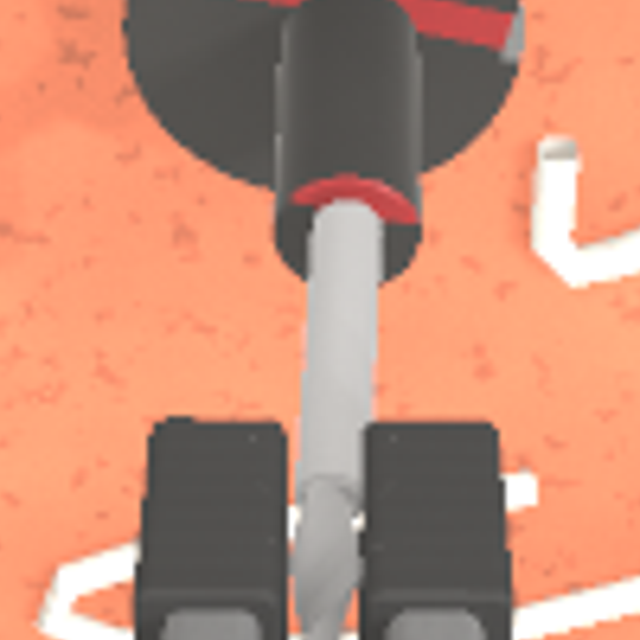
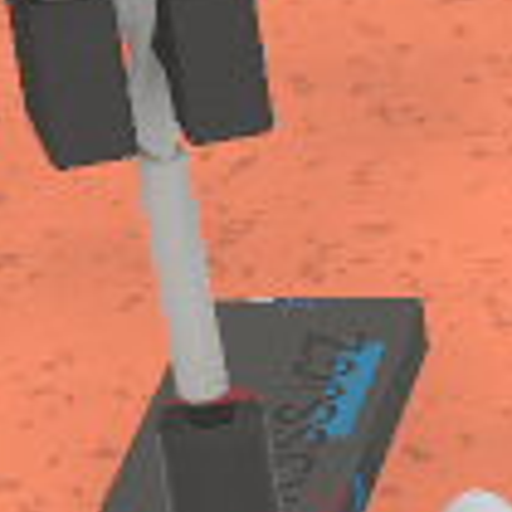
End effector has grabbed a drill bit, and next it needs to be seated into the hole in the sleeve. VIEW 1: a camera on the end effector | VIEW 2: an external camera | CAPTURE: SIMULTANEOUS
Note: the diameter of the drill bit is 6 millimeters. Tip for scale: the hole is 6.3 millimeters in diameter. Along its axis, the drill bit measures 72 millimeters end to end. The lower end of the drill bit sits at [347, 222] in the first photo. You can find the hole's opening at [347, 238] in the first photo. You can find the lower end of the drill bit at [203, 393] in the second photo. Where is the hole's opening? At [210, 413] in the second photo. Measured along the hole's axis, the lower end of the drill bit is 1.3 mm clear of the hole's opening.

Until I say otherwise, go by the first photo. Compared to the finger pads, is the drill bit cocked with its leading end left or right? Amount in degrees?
Right, 2°
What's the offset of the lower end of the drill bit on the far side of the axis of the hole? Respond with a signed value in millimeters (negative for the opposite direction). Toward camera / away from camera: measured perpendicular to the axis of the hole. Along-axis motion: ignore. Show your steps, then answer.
The first photo: leading end at [347, 222], hole at [347, 238]
The second photo: leading end at [203, 393], hole at [210, 413]
Let g be the gap along the axis, d the offset away from the first photo's camera, and s the offset to the right in the first photo
s ≈ 0.0 mm
In the first photo it looks -1.4 mm out along the axis: 0.65 g + 0.76 d = -1.4
In the second photo it looks 2.5 mm out along the axis: 0.88 g - 0.47 d + 0.06 s = 2.5
Solving: g = 1.3 mm, d = -2.9 mm
So: -2.9
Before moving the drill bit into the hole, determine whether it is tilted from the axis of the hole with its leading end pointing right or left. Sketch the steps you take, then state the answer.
Leading end at [347, 222]
30 mm back along its center line: [332, 479]
If it were straight, that would be at [344, 472]
The difference has a component of 11.6 px left
At about 12.85 px/mm, that's 11.6 / 12.85 = 0.9 mm
Its back end leans asin(0.9 / 30) = 2° that way, so its leading end points right
So: Right
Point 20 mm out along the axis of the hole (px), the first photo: [345, 397]
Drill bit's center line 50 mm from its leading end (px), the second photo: [132, 11]
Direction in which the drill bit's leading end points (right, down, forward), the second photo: [0.08, 0.81, 0.58]
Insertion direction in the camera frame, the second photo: [0.06, 0.83, 0.56]
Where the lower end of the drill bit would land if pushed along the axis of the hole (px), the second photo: [205, 402]
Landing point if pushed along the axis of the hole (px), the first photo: [347, 213]
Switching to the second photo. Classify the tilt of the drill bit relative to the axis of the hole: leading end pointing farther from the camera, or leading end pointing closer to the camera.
Farther
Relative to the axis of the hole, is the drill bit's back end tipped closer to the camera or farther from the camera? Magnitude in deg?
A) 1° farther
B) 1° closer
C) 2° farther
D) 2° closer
D
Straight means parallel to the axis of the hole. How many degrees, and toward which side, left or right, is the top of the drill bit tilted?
2 degrees, left
